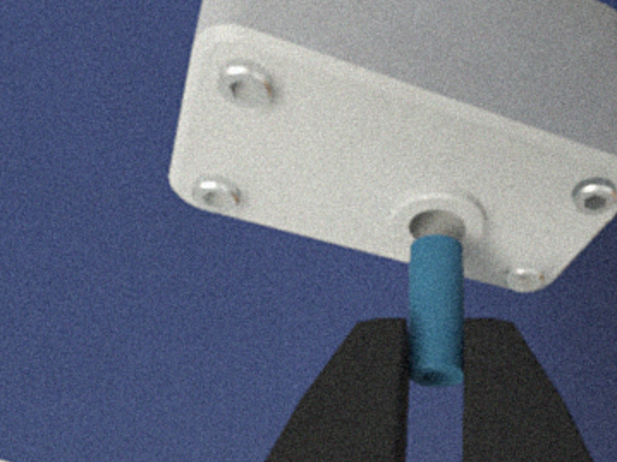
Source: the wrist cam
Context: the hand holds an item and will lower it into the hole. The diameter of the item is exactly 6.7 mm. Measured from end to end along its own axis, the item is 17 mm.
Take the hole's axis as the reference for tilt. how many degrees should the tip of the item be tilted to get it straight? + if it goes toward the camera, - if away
-5.5°

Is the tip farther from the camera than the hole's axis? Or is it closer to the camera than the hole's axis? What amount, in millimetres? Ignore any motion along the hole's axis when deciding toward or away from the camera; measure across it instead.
0.3 mm farther

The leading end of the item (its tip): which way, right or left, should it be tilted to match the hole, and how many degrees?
Right, 1.6°

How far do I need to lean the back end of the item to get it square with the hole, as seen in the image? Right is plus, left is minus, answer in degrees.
-1.6°

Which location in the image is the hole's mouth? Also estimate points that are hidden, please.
(437, 228)

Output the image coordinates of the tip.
(436, 249)

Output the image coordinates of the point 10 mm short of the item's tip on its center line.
(437, 321)

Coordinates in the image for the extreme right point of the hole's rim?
(466, 229)

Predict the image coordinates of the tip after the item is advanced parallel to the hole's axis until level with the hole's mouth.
(436, 229)
